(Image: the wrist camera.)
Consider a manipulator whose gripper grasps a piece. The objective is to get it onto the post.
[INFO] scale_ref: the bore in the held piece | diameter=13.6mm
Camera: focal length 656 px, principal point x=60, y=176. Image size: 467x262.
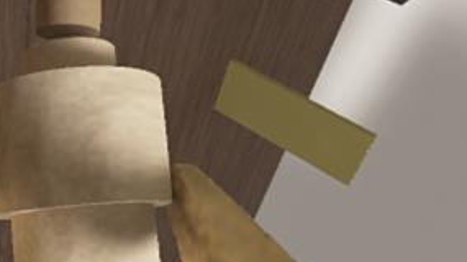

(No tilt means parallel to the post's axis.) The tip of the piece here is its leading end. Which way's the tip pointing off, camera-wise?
Away from the camera.

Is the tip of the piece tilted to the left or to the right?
The tip is tilted to the left.

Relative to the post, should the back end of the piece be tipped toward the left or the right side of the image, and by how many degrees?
Toward the left side, 6 degrees

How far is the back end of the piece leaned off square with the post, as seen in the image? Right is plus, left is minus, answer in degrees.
6°
